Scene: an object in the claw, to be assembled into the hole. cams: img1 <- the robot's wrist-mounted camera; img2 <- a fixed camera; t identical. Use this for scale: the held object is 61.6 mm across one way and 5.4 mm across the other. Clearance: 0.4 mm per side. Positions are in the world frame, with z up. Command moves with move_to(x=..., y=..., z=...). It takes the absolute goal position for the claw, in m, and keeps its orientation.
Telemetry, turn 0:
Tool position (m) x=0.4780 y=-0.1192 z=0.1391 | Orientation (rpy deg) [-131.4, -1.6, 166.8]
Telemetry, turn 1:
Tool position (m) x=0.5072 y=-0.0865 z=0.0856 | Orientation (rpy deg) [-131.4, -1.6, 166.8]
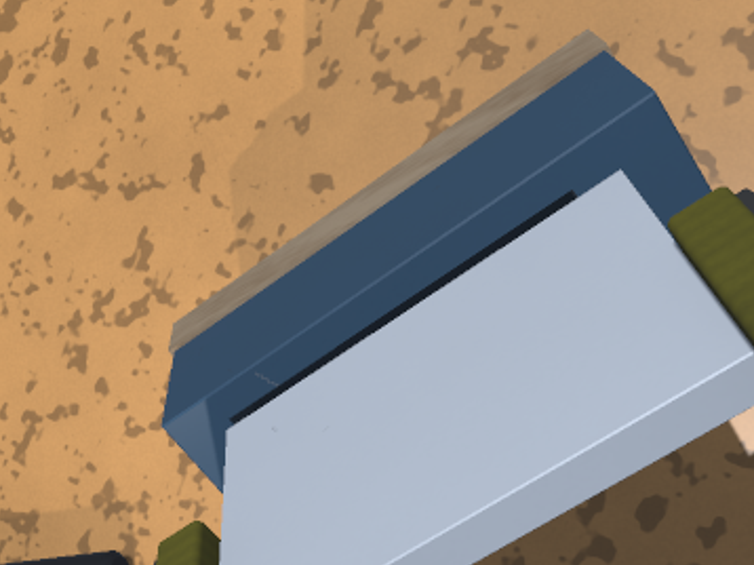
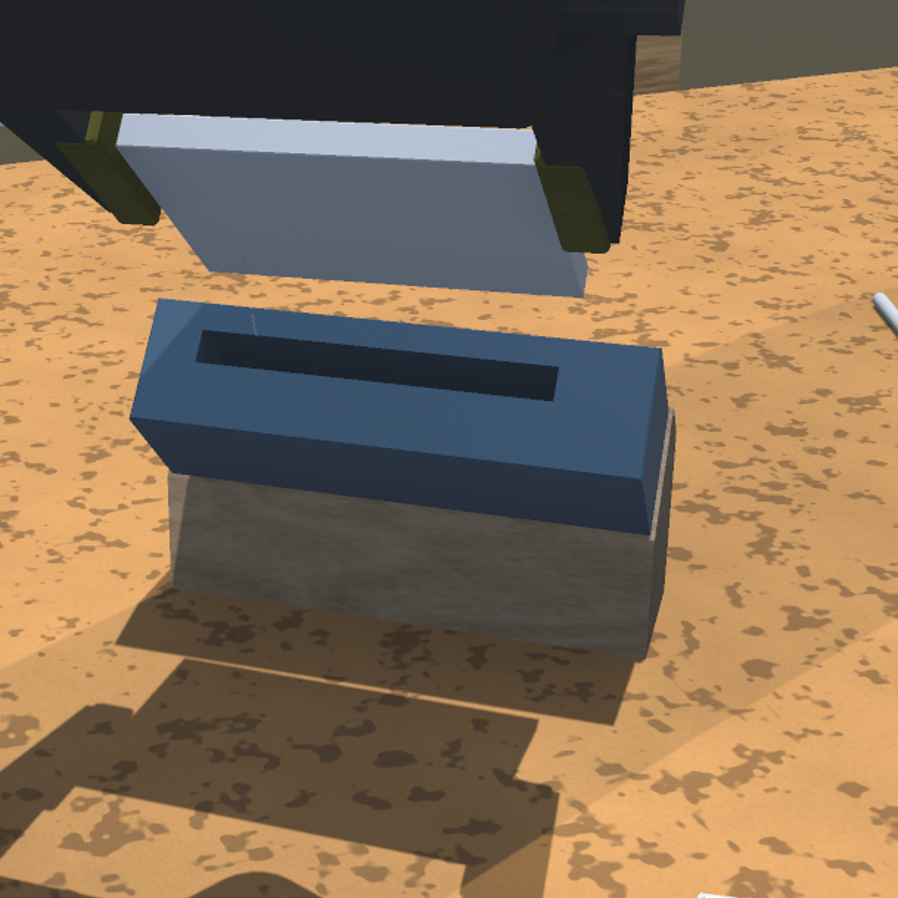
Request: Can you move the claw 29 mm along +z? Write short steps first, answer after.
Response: Now at x=0.5072 y=-0.0865 z=0.0856
Move by x=0.0000 y=0.0000 z=0.0290
x: 0.5072 + 0.0000 = 0.5072
y: -0.0865 + 0.0000 = -0.0865
z: 0.0856 + 0.0290 = 0.1146
=> move_to(x=0.5072, y=-0.0865, z=0.1146)
